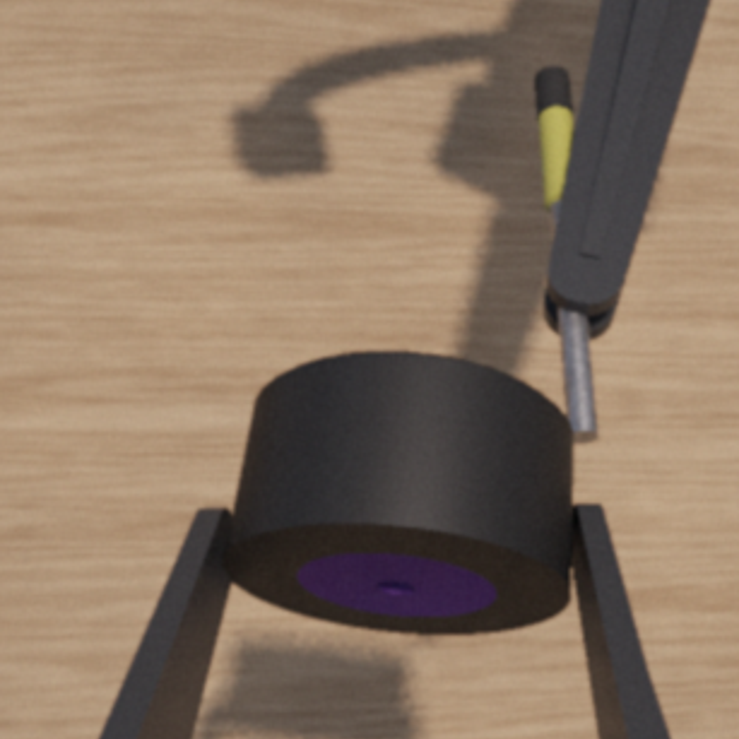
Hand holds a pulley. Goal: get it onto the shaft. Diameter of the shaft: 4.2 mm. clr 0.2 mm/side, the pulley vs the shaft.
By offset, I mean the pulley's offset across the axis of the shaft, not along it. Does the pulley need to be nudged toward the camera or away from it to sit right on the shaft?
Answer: Away from it
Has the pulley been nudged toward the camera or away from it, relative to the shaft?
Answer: Toward it
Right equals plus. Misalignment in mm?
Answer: -22.3 mm
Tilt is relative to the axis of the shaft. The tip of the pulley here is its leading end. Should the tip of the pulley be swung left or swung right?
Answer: It should be swung left.
